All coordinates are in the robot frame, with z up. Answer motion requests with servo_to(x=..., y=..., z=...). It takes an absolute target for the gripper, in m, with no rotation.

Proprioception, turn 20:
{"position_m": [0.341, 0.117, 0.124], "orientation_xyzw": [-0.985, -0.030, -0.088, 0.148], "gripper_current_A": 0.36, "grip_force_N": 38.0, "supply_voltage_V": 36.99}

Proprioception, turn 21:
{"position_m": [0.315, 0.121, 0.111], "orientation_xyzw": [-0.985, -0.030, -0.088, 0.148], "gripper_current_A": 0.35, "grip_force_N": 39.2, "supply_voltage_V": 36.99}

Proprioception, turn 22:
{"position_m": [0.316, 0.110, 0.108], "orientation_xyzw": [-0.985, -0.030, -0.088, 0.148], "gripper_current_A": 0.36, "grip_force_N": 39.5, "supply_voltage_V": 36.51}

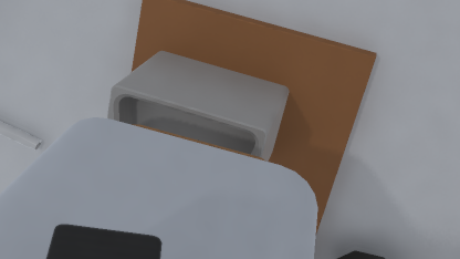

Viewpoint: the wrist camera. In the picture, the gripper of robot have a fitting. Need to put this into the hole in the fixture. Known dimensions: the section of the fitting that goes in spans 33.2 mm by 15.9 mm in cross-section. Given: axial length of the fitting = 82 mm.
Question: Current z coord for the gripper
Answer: 0.108 m
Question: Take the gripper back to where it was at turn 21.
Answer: servo_to(x=0.315, y=0.121, z=0.111)
